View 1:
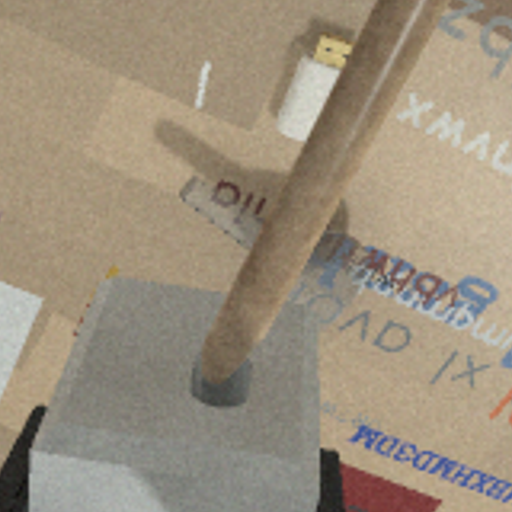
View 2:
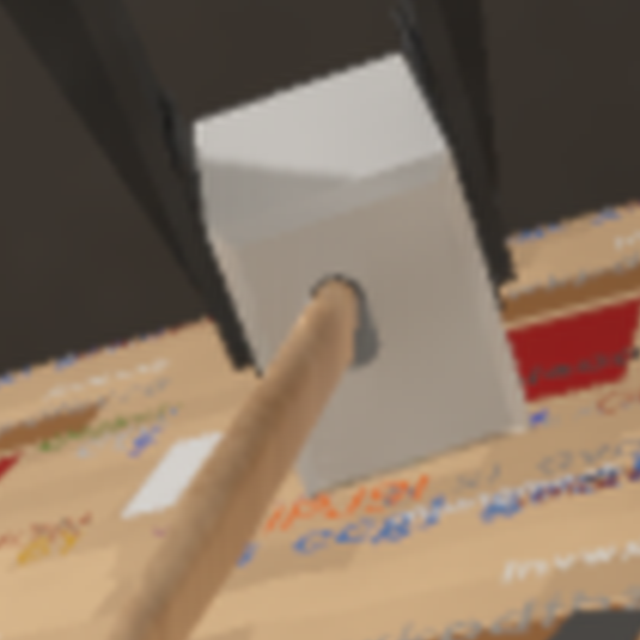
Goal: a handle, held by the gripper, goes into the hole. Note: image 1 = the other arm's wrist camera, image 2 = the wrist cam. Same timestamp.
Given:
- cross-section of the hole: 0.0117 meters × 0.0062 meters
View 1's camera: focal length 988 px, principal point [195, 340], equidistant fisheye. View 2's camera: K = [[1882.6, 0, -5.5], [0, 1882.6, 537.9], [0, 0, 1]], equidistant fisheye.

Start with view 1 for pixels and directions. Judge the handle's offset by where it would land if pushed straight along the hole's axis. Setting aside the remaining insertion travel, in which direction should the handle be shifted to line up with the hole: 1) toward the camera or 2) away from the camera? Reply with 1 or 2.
2

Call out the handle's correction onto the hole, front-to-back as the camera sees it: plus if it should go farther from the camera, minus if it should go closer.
+3 mm

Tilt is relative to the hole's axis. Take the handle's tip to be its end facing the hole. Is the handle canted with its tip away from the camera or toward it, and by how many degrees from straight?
Tip away from the camera, 10°

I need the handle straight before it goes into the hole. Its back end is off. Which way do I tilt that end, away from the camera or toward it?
Away from the camera.

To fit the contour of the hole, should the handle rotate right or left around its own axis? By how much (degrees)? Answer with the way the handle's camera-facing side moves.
20° right

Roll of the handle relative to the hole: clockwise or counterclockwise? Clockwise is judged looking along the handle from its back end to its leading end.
Clockwise

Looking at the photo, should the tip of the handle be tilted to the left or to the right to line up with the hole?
To the right.

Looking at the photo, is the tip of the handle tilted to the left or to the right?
To the left.
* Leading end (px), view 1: [220, 365]
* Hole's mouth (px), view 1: [221, 376]
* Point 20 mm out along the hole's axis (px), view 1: [248, 200]
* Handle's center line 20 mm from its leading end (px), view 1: [302, 213]
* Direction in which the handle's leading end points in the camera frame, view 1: [-0.35, 0.70, 0.63]
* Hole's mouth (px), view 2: [344, 323]
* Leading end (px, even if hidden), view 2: [342, 312]
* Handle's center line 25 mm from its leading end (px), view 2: [292, 397]
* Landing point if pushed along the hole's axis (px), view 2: [339, 302]
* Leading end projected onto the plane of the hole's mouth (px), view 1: [217, 388]
